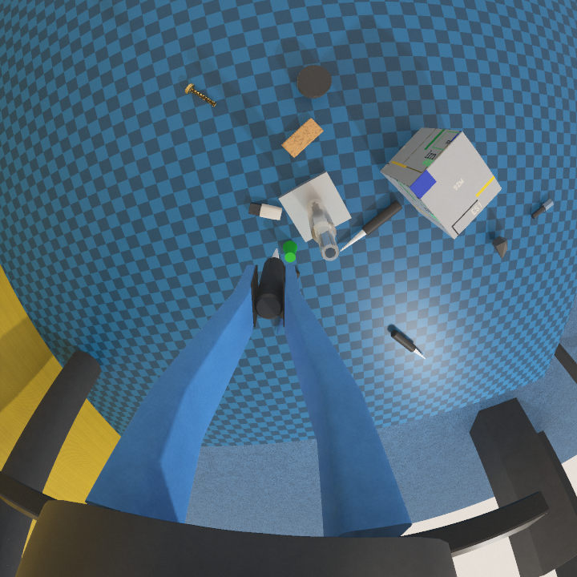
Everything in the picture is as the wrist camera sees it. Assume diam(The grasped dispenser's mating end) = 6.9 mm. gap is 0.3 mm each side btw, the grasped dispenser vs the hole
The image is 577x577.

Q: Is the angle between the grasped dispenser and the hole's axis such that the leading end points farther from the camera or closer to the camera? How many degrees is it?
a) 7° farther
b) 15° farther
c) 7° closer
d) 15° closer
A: a
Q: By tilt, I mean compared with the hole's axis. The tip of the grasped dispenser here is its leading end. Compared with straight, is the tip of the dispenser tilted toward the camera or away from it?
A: The tip is tilted 7° away from the camera.
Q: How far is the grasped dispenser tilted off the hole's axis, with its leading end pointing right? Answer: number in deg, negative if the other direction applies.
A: -1
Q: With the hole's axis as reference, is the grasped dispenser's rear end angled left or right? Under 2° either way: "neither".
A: neither
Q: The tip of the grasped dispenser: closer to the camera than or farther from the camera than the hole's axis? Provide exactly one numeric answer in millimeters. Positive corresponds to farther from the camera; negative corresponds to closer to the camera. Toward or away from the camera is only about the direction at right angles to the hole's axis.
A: -7.0
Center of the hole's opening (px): (330, 252)
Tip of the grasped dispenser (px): (276, 249)
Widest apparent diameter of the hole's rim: 11 px
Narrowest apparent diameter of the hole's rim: 10 px
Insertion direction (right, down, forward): [0.00, -0.51, 0.86]
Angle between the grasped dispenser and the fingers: 3°
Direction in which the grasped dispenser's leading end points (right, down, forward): [0.00, -0.40, 0.92]
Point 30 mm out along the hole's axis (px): (336, 273)
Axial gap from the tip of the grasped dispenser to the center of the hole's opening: 0.2 mm
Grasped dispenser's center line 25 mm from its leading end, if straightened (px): (275, 265)
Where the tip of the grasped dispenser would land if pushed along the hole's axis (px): (276, 249)
